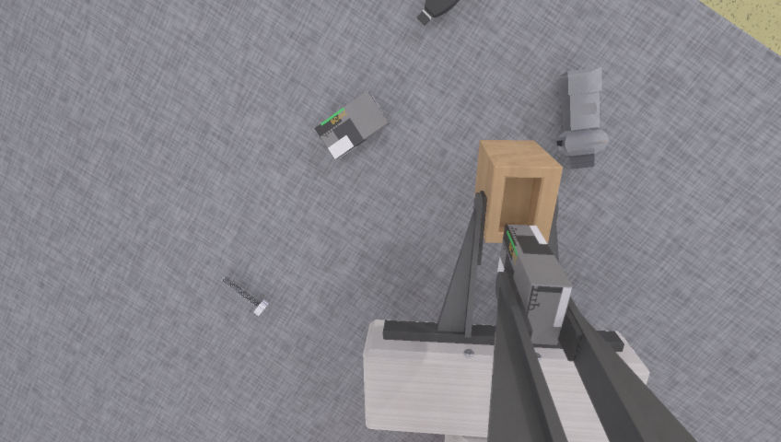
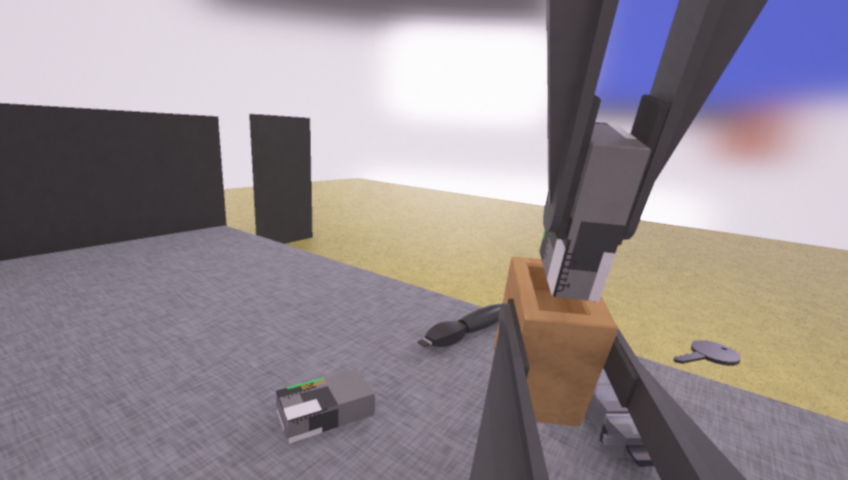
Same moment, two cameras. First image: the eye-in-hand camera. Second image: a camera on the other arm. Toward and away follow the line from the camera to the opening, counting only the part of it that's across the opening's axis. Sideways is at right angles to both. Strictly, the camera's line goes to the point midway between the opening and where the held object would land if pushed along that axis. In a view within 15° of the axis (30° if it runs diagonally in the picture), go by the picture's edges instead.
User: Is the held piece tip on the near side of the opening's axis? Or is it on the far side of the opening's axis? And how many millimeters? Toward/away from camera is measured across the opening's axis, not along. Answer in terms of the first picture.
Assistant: far side, 10.7 mm
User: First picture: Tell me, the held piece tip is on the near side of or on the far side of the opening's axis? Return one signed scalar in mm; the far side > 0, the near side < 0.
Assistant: 10.7
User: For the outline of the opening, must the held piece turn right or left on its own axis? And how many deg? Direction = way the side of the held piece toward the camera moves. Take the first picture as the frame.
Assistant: left, 1°
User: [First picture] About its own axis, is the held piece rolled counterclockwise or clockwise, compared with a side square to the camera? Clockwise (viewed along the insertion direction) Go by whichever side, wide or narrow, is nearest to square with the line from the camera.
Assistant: clockwise
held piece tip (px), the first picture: (515, 249)
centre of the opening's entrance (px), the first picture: (519, 206)
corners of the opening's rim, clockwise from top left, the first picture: (506, 177), (542, 178), (532, 233), (498, 232)
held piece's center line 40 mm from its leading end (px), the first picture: (542, 311)
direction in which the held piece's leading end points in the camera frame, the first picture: [0.08, -0.43, 0.90]
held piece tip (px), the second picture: (566, 275)
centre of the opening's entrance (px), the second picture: (555, 286)
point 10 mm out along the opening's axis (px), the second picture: (562, 261)
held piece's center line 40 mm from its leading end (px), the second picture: (603, 141)
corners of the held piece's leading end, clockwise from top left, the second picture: (538, 252), (578, 256), (598, 302), (551, 297)
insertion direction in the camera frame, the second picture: [-0.06, 0.87, 0.49]
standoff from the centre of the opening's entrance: 13.8 mm
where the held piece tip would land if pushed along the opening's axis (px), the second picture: (555, 311)
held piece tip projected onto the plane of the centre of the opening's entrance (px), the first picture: (509, 234)
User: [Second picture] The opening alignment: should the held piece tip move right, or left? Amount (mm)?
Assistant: left, 2.2 mm
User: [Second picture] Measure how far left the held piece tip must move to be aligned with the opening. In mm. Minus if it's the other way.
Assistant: 2.2
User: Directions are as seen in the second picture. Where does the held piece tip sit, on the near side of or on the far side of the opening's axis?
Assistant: near side
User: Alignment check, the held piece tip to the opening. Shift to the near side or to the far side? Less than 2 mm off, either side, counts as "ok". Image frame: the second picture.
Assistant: far side
